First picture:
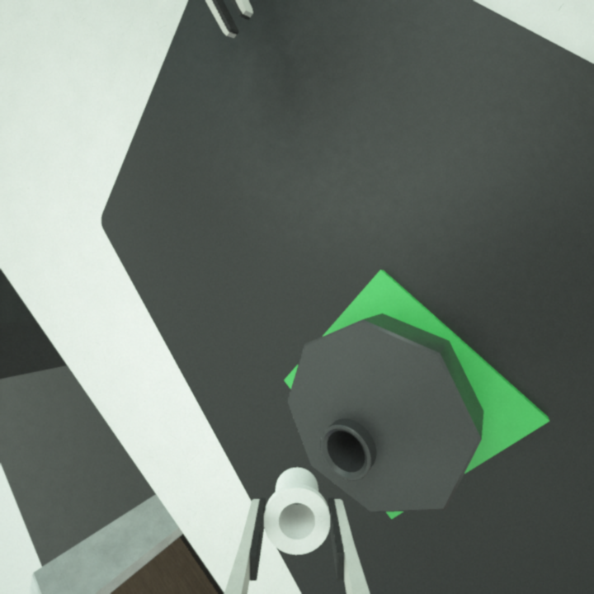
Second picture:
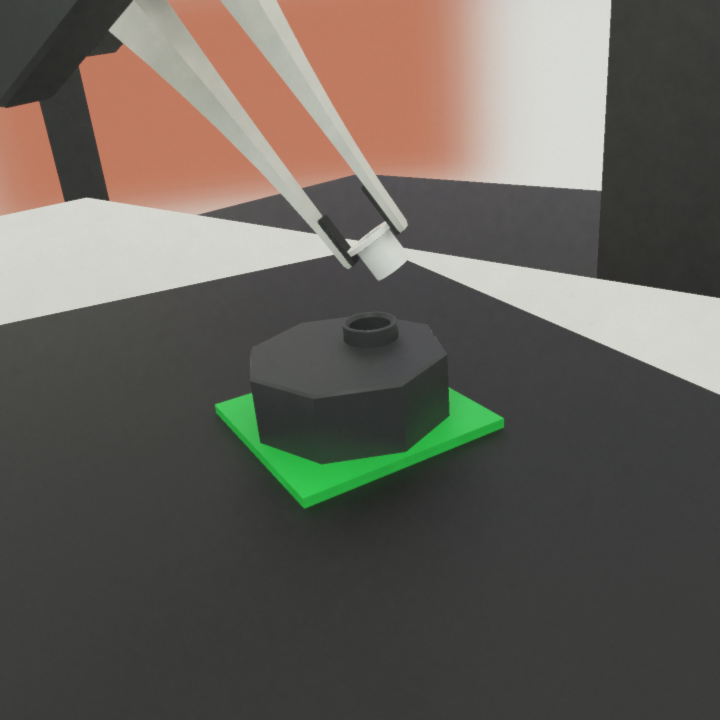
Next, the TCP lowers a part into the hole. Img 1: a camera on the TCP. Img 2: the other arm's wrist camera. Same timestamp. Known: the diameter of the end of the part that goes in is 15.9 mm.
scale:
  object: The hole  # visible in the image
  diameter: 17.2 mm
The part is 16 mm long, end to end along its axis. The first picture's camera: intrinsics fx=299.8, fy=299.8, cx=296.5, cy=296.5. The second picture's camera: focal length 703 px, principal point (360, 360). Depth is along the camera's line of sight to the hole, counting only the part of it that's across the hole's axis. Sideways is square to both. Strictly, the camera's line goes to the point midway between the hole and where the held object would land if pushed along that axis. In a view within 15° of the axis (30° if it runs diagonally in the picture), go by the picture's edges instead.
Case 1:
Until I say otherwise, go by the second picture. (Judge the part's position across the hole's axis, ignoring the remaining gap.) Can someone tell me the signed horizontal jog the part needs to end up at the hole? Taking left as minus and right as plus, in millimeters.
-11.3 mm
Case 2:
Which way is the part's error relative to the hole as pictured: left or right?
Right
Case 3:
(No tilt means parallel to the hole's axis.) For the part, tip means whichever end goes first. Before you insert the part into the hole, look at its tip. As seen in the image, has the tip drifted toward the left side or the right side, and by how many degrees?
The right side, 32.6 degrees
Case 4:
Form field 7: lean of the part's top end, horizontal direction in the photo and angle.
Left, 32.6°
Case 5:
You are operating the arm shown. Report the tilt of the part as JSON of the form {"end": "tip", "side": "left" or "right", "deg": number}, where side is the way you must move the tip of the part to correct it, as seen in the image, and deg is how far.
{"end": "tip", "side": "left", "deg": 32.6}
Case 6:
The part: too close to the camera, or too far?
Too far
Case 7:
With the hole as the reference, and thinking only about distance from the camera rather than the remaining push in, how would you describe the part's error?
Further from the camera than the target
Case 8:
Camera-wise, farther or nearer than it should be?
Farther
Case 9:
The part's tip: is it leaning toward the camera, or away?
toward
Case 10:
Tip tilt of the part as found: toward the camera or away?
As found, the tip is tilted 7.6° toward the camera.
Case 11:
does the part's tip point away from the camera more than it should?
no
